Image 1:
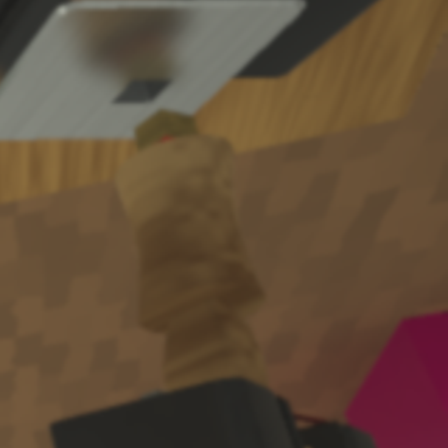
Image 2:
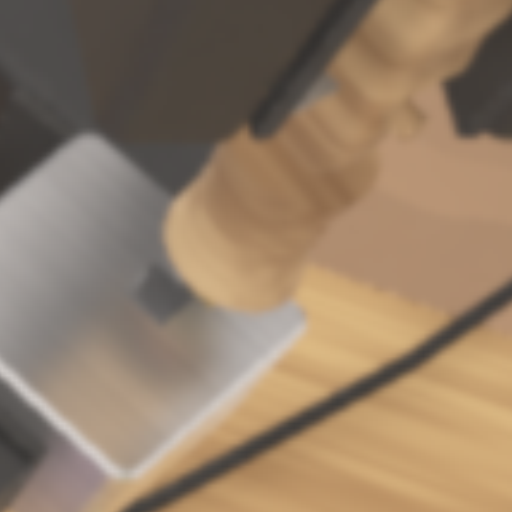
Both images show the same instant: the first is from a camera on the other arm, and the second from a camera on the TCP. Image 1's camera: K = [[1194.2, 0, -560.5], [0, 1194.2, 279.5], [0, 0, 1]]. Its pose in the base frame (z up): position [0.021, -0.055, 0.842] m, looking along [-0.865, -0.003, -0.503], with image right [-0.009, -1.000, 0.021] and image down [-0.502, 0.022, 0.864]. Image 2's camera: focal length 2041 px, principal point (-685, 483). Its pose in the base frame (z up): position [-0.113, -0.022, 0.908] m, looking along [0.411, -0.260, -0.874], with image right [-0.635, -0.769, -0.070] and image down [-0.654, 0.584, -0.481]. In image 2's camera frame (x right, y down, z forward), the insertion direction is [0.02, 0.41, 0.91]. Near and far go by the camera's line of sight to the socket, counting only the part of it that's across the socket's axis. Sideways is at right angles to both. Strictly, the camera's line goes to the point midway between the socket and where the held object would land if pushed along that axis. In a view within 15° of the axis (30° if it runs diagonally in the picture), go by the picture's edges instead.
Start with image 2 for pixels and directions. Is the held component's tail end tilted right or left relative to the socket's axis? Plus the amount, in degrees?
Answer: Left, 3 deg
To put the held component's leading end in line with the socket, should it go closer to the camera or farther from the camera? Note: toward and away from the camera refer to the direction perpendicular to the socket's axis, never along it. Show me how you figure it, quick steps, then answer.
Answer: Image 2: tip at (213, 279), socket at (158, 294)
Image 1: tip at (163, 121), socket at (141, 91)
Let g be the gap along the axis, d the offset away from image 2's camera, and s the offset to the right in image 2
s ≈ 2.8 mm
In image 2 it looks 3.3 mm out along the axis: 0.58 g + 0.81 d - 0.01 s = 3.3
In image 1 it looks 3.6 mm out along the axis: 0.88 g + 0.19 d + 0.43 s = 3.6
Solving: g = 2.2 mm, d = 2.6 mm
=> Closer
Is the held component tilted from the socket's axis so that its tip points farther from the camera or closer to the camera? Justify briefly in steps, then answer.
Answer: If it were straight, the held component would be seen about 37° from end-on
It's seen about 31° from end-on
Its tail end leans 37 - 31 = 6° closer to the camera, so its tip points farther from the camera
=> Farther
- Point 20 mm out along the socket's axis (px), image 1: (193, 265)
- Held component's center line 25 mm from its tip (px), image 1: (206, 338)
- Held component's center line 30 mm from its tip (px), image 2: (341, 79)
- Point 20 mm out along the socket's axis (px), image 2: (257, 160)
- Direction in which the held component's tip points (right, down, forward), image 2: [0.12, 0.36, 0.93]
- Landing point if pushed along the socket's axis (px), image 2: (203, 292)
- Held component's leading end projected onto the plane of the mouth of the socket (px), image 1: (158, 103)
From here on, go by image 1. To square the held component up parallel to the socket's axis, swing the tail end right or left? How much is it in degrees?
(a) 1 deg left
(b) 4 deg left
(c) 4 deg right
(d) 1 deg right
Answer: c
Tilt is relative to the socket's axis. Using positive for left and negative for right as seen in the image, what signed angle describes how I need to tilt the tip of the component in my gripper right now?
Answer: 4°
